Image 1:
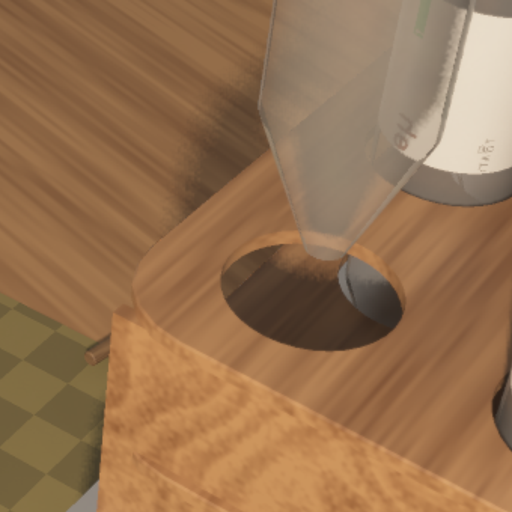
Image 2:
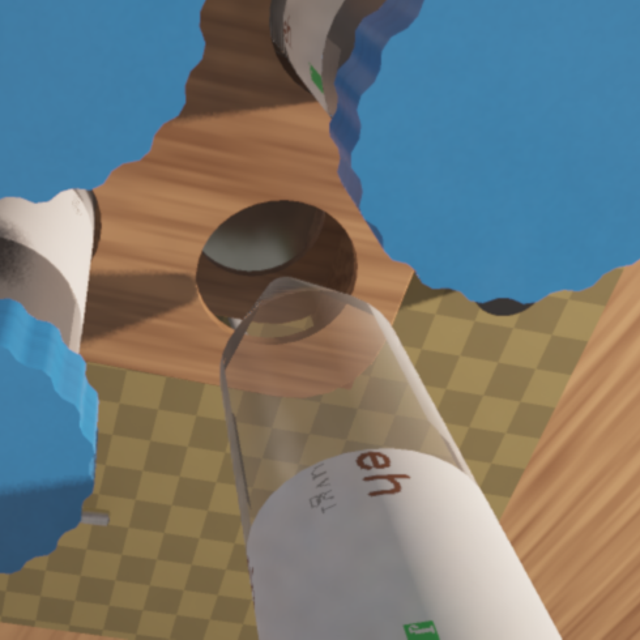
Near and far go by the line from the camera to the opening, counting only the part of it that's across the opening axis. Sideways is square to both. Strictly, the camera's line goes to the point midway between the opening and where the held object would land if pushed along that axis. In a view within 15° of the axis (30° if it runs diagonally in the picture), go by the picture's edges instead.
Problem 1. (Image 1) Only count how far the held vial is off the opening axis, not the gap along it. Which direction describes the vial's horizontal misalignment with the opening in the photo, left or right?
Right
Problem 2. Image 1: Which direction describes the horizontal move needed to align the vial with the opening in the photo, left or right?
Left
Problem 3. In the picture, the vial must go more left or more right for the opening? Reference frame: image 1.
More left
